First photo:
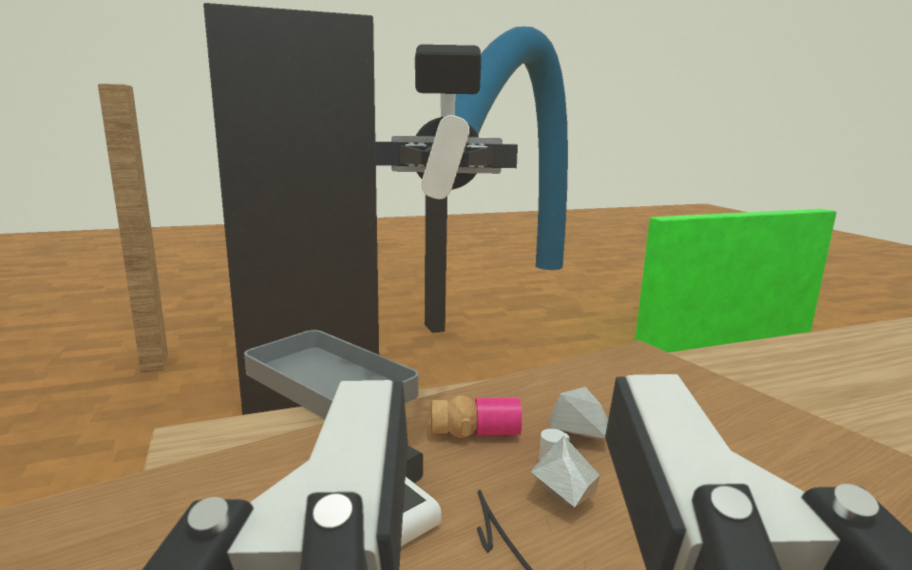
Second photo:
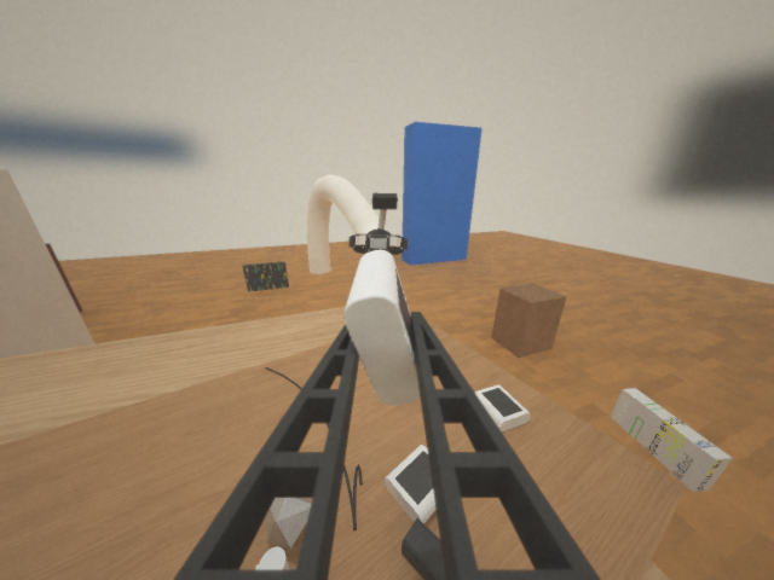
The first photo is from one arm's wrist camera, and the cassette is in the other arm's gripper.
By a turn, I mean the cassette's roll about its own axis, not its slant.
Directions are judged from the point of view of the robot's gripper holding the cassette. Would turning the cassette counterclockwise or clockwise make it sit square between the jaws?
Clockwise
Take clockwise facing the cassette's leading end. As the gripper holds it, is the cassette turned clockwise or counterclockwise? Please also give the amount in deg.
Clockwise, 17°
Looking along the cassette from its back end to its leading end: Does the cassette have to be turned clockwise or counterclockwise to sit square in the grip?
Clockwise
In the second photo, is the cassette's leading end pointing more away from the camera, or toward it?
Away
